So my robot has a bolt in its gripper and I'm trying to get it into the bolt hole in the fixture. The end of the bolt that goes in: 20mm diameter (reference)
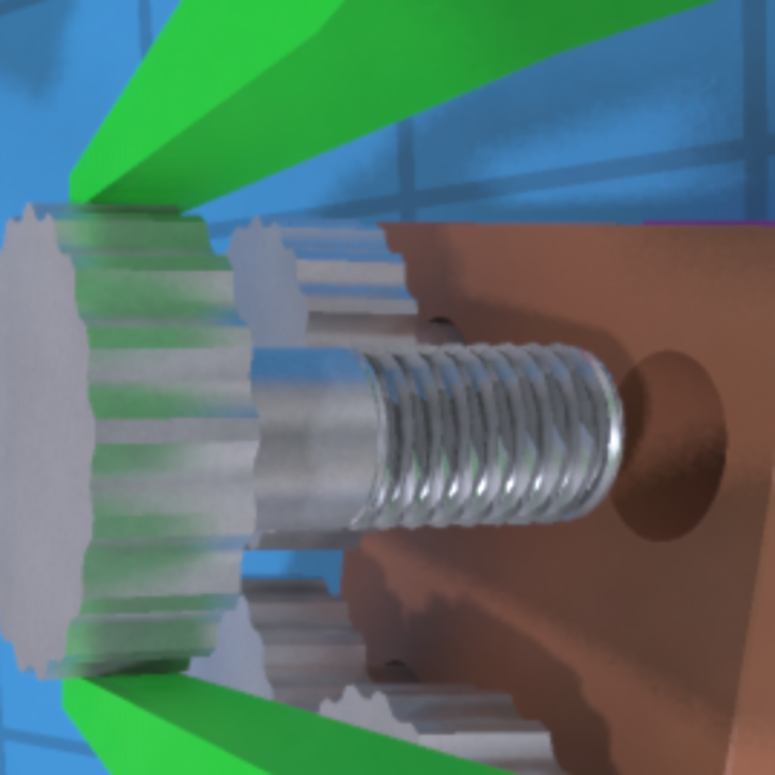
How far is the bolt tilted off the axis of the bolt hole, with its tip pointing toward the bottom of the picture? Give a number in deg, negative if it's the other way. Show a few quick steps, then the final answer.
Tip at (569, 433)
50 mm back along its center line: (138, 441)
If it were straight, that would be at (130, 425)
The difference has a component of 15.7 px toward the bottom of the picture
At about 9.58 px/mm, that's 15.7 / 9.58 = 1.6 mm
Its tail end leans asin(1.6 / 50) = 2° that way, so its tip points toward the top of the picture
Answer: -2
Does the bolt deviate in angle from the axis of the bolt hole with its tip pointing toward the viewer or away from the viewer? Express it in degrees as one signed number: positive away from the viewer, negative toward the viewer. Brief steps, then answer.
If it were straight, the bolt would be seen about 58° from end-on
It's seen about 55° from end-on
Its tail end leans 58 - 55 = 3° toward the viewer, so its tip points away from the viewer
Answer: 3
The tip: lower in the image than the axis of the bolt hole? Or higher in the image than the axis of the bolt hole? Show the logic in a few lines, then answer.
Tip at (569, 433), bolt hole at (660, 446)
Gap along the axis ≈ 10.5 mm
Pushed straight in, it lands at (656, 434)
Its miss has a component of 11.8 px toward the top of the picture
Scale that way ≈ 9.0 px/mm
Offset = 11.8 / 9.0 = 1.3 mm
Answer: higher
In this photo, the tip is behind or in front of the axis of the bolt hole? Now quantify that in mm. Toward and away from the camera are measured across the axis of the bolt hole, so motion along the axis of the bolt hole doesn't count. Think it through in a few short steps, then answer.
Tip at (569, 433), bolt hole at (660, 446)
Gap along the axis ≈ 10.5 mm
Pushed straight in, it lands at (656, 434)
Its miss has a component of 4.5 px away from the viewer
Scale that way ≈ 5.79 px/mm
Offset = 4.5 / 5.79 = 0.8 mm
Answer: behind, 0.8 mm
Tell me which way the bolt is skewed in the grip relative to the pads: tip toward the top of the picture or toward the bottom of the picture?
up
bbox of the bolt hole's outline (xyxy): [602, 350, 726, 541]
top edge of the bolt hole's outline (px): (665, 350)
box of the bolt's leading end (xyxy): [520, 351, 624, 514]
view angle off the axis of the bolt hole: 55°
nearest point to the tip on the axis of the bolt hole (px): (573, 445)
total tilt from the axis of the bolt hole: 4°
